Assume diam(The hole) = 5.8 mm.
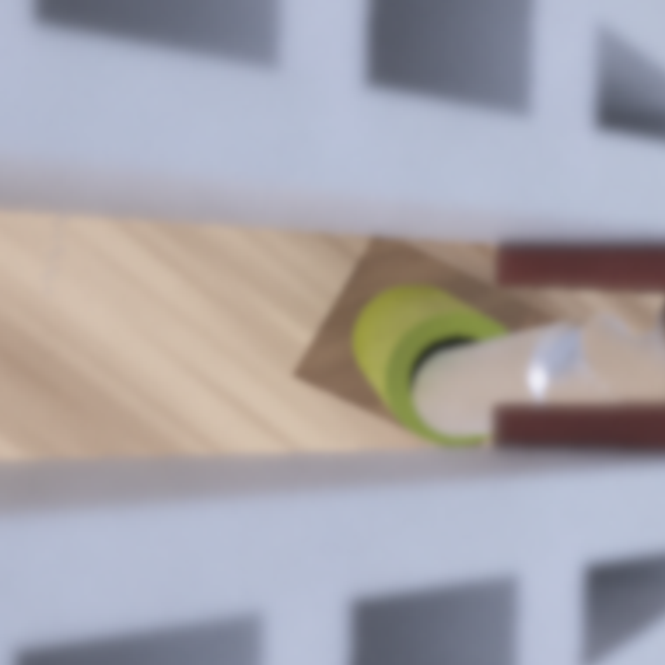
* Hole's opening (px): (457, 379)
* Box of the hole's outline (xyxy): [409, 335, 503, 423]
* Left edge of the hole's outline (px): (409, 381)
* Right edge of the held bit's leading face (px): (493, 391)
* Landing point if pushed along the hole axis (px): (454, 389)
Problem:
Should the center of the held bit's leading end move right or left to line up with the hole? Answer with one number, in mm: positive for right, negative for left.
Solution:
0.2
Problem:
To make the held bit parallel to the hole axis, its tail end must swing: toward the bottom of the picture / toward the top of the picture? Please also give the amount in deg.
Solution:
Down, 7 deg
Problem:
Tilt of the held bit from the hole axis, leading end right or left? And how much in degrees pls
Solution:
Left, 6 deg
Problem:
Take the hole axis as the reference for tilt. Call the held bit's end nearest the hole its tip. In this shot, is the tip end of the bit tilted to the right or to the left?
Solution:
It's tilted to the left.
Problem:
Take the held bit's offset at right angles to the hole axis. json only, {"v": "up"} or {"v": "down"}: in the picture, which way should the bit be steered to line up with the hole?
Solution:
{"v": "up"}
